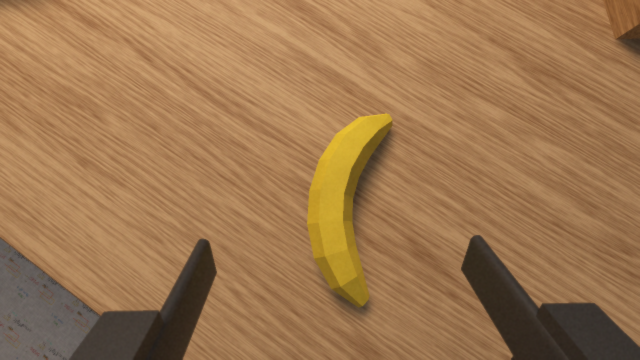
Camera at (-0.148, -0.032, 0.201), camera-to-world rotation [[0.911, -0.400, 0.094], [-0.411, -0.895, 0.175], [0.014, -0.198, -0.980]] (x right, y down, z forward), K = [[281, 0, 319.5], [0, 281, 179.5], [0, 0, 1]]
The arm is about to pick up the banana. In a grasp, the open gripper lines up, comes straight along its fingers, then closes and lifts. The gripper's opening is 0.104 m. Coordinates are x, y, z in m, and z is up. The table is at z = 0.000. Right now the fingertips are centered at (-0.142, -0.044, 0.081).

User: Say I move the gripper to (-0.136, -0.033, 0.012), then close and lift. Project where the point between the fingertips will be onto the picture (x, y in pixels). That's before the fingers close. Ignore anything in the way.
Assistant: (332, 231)

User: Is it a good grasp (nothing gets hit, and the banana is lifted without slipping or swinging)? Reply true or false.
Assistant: true

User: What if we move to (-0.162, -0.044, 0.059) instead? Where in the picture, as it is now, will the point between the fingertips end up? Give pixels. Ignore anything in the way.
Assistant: (299, 270)

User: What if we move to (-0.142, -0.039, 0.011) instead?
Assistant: (328, 241)
